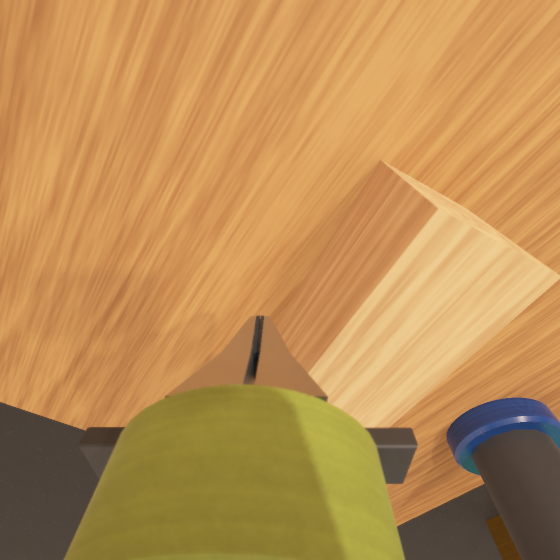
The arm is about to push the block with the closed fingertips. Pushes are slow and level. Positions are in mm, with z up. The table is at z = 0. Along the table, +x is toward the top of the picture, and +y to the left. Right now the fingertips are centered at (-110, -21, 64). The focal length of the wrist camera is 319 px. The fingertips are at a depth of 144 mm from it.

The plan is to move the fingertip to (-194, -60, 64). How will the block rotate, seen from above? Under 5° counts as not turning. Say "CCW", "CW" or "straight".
CCW

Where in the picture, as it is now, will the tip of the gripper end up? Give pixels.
(329, 438)

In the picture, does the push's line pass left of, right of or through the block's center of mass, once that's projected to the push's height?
Left of it

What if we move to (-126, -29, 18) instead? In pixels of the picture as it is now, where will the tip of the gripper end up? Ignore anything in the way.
(278, 300)

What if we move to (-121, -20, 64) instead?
(259, 348)
